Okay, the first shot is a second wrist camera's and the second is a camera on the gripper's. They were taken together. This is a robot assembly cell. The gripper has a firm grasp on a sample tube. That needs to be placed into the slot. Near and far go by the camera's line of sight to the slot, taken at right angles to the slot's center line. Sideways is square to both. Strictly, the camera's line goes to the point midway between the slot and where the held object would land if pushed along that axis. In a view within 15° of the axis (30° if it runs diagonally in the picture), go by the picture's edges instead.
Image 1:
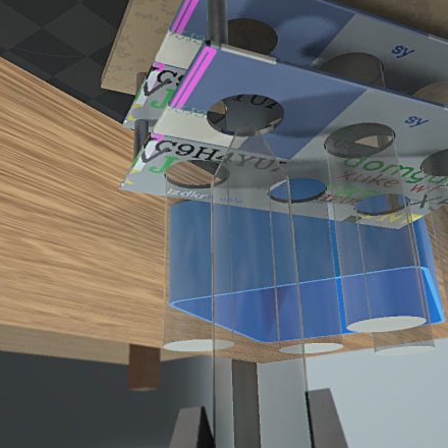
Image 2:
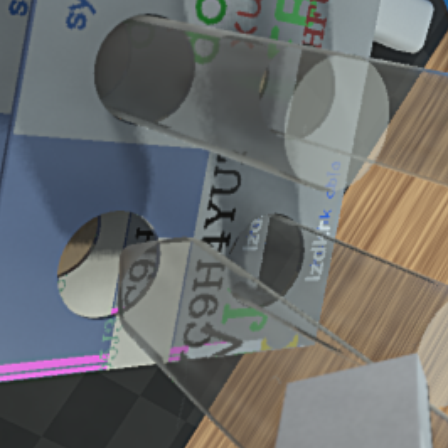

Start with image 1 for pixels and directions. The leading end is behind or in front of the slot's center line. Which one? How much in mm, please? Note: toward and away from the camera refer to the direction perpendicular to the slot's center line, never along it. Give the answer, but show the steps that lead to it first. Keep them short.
Image 1: leading end at [247, 128], slot at [245, 116]
Image 2: leading end at [132, 257], slot at [111, 265]
Let g be the gap along the axis, d the offset away from image 1's camera, and s the offset to the right in image 1
s ≈ 0.2 mm
In image 1 it looks 3.2 mm out along the axis: 0.84 g + 0.54 d = 3.2
In image 2 it looks -3.3 mm across the axis (down is positive): -0.81 d - 0.58 s = -3.3
Solving: g = 1.3 mm, d = 3.9 mm
So: Behind, 3.9 mm

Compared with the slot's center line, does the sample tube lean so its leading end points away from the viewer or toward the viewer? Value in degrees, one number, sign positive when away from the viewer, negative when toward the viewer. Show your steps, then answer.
Leading end at [247, 128]
50 mm back along its center line: [255, 299]
If it were straight, that would be at [256, 306]
The difference has a component of 5.8 px toward the viewer
At about 0.98 px/mm, that's 5.8 / 0.98 = 5.9 mm
Its back end leans asin(5.9 / 50) = 7° that way, so its leading end points away from the viewer
So: 7
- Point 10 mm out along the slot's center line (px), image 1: [247, 149]
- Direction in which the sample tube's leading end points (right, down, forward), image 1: [-0.05, -0.86, 0.50]
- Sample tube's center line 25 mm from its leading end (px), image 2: [190, 306]
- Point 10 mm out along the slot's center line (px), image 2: [137, 281]
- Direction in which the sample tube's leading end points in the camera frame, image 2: [-0.60, -0.20, 0.77]
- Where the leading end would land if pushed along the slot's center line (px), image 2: [128, 254]
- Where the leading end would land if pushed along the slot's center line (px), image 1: [247, 124]

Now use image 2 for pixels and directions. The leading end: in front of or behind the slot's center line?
Behind

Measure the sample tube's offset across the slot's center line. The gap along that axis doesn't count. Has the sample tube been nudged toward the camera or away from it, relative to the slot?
Away from it
